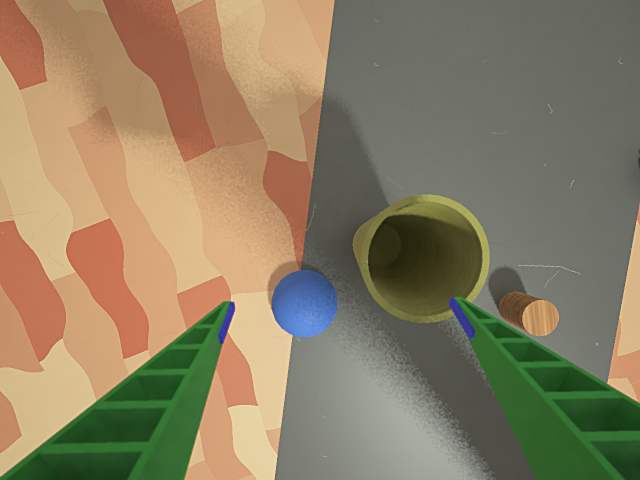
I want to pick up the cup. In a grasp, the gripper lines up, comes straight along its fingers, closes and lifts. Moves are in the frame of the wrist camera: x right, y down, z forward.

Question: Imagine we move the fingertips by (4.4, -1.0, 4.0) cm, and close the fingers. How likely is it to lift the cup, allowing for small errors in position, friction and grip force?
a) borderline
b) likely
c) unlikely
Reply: b

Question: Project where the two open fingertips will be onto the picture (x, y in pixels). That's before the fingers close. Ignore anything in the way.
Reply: (329, 272) and (493, 269)

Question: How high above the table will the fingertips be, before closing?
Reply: 8.8 cm
